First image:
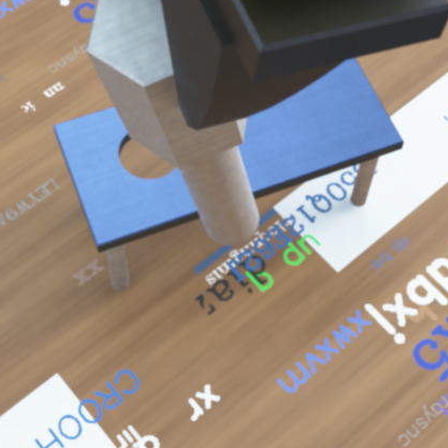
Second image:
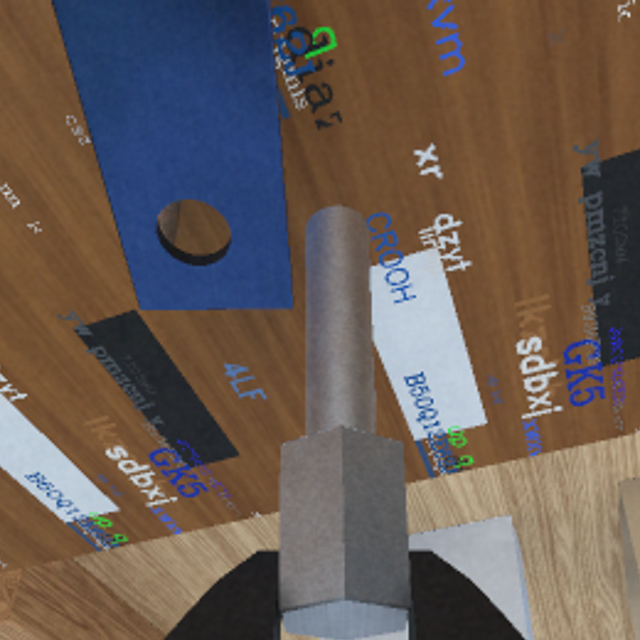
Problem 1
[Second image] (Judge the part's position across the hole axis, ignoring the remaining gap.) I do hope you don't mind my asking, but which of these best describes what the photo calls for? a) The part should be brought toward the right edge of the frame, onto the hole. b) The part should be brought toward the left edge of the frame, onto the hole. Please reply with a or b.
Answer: b
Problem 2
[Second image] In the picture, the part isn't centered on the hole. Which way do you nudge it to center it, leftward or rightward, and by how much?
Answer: Leftward, 31.2 mm
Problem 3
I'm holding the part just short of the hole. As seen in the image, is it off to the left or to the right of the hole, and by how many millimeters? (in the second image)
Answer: To the right, 31.2 mm
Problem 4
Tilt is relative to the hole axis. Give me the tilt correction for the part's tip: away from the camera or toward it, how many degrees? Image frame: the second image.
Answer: Away from the camera, 10.8°
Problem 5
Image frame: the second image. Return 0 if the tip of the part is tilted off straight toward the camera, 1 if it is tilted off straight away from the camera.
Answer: 0
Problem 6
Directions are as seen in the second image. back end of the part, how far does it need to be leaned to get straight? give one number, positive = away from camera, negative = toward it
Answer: -10.8°
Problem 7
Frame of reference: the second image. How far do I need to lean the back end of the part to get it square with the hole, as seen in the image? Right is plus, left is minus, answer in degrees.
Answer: -2.4°
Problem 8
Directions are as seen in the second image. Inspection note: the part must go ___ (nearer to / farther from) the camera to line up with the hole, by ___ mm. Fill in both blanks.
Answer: Farther from, 15.1 mm
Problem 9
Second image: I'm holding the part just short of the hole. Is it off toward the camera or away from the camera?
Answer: It's off toward the camera.
